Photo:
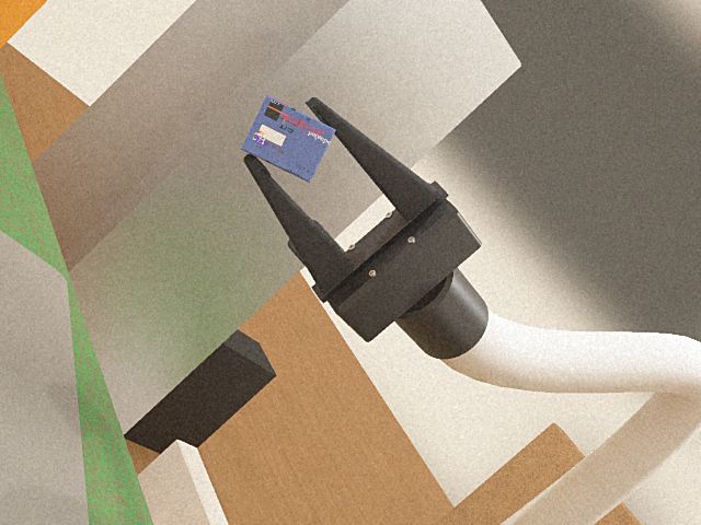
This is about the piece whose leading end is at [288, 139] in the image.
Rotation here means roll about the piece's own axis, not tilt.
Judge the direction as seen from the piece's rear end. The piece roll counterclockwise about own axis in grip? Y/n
No
